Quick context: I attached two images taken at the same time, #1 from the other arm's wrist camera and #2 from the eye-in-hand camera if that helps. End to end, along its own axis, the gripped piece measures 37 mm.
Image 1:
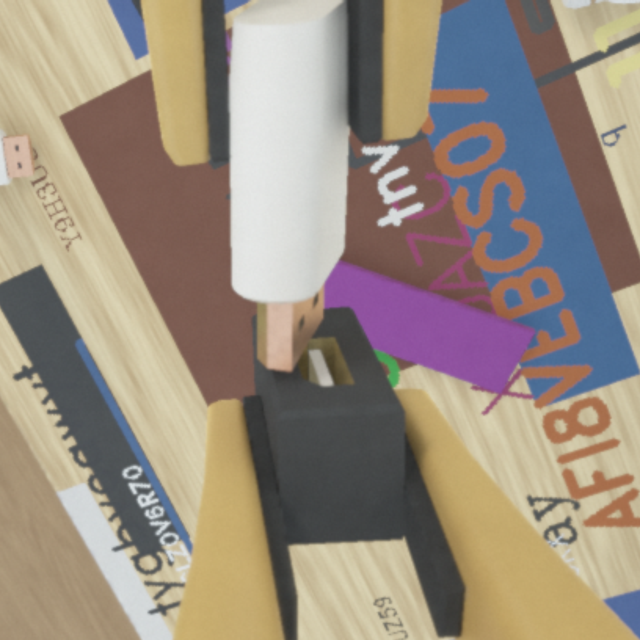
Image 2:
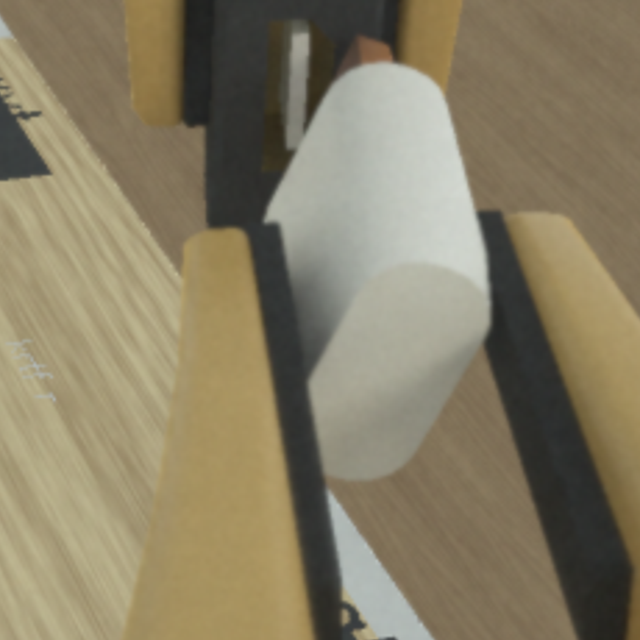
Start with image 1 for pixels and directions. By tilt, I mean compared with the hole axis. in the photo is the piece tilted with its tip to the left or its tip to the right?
left
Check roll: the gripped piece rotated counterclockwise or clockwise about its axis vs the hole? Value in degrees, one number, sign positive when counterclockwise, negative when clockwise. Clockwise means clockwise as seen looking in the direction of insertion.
-22
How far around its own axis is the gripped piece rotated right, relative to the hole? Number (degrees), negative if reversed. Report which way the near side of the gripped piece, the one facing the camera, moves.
-22
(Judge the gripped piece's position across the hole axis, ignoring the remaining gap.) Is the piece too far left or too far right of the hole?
left
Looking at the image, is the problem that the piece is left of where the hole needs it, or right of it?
It's left of it.
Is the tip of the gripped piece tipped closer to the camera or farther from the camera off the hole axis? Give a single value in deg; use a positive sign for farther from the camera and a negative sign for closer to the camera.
6
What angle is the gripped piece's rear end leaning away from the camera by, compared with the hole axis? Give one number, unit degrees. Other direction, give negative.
-6
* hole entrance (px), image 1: (320, 360)
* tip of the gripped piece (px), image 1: (288, 342)
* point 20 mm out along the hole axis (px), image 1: (317, 189)
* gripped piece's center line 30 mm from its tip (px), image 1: (292, 80)
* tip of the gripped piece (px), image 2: (344, 115)
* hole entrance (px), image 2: (298, 97)
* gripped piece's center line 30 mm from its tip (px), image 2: (376, 314)
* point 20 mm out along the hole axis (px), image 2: (318, 243)
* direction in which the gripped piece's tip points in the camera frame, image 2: [0.14, -0.50, 0.85]
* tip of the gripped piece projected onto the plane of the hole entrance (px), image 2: (342, 99)
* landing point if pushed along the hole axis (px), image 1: (289, 362)
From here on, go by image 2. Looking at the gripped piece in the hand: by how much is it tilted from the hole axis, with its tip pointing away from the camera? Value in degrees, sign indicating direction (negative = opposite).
7
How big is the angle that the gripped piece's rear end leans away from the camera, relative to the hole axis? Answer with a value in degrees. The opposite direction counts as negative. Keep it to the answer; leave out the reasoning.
-7
